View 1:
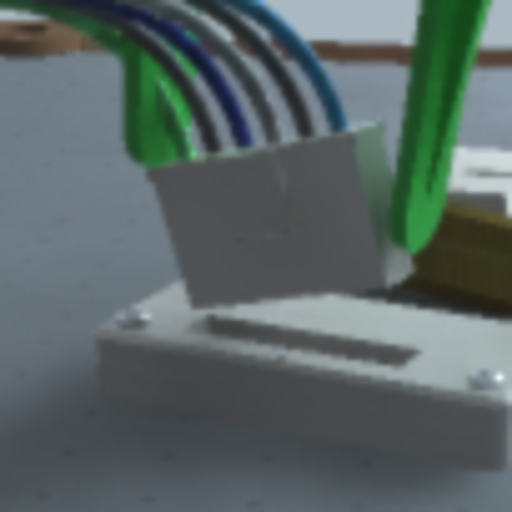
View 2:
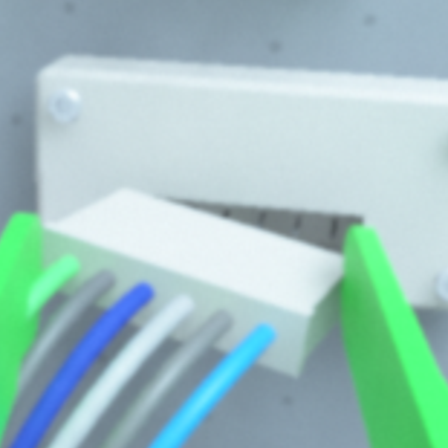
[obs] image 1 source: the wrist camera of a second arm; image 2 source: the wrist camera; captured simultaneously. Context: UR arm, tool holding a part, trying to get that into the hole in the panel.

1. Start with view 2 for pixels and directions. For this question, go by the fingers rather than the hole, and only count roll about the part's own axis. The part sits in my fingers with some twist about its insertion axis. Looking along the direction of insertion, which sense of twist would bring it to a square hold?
Counterclockwise

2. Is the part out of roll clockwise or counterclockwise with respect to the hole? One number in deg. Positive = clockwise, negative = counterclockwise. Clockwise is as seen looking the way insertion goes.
6.6

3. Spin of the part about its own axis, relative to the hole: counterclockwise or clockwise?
Clockwise

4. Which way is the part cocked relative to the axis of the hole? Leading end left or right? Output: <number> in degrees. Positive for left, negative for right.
-15.3

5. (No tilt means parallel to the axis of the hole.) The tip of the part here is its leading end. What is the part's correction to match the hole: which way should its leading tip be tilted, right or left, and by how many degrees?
Left, 15.3 degrees
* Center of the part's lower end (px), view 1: (300, 292)
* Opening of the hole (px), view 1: (301, 340)
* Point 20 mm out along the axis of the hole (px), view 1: (298, 217)
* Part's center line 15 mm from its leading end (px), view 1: (275, 197)
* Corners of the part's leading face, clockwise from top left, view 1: (191, 311), (221, 296), (414, 272), (388, 288)
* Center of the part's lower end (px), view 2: (231, 248)
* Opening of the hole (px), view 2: (238, 230)
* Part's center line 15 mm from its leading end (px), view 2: (189, 279)
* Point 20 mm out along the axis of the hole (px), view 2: (220, 277)
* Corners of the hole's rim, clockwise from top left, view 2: (119, 193), (365, 215), (360, 268), (118, 245)
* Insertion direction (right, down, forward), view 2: [0.18, -0.32, 0.93]
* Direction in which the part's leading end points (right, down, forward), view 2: [0.44, -0.27, 0.86]
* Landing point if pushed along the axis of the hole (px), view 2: (238, 230)
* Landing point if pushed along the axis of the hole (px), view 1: (301, 340)
